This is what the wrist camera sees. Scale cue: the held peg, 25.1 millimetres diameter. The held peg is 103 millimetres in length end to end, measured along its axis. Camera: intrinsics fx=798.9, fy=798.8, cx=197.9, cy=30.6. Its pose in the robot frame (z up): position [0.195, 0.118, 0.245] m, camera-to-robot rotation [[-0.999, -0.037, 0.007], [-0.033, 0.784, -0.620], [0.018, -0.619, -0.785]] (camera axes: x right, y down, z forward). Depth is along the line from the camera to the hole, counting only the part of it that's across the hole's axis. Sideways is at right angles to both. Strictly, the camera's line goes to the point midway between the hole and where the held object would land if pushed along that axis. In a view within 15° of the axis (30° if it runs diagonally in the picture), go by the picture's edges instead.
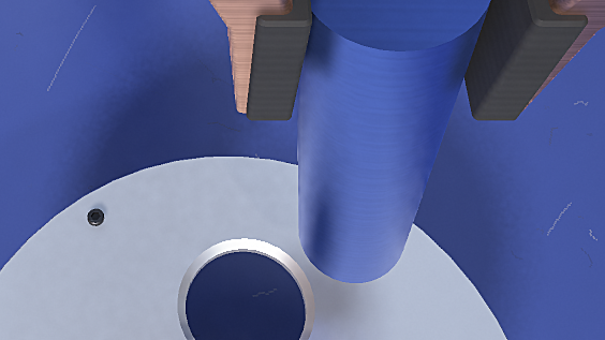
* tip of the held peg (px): [351, 230]
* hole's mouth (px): [246, 303]
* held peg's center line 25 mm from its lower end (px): [357, 191]
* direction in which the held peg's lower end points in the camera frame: [0.11, 0.54, 0.84]
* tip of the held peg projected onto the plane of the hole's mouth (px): [338, 263]
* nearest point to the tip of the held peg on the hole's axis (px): [251, 272]

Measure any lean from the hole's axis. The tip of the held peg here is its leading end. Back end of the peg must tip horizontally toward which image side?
Right

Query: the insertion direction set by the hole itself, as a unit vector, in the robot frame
[0.00, 0.00, -1.00]

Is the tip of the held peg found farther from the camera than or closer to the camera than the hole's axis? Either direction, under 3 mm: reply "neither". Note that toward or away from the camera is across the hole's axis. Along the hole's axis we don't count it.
farther

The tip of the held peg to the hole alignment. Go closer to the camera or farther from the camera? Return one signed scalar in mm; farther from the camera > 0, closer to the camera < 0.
-18.1

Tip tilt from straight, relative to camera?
8° away from the camera.

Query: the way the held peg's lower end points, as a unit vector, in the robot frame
[-0.12, -0.10, -0.99]

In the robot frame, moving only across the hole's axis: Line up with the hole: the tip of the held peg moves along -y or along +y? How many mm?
11.3 mm +y
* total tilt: 9°
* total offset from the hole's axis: 26.3 mm
